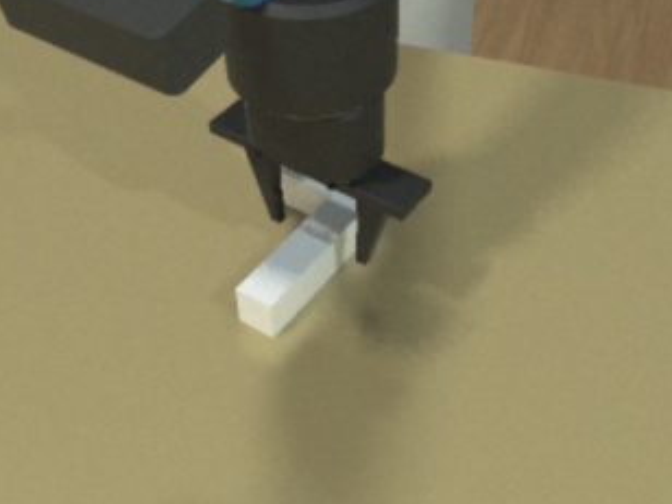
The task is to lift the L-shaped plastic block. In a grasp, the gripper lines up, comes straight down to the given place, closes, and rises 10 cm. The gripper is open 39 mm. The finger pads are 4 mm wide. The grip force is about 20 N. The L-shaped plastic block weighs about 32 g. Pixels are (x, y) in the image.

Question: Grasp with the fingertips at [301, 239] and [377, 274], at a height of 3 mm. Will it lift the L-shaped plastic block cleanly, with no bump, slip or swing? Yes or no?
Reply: Yes
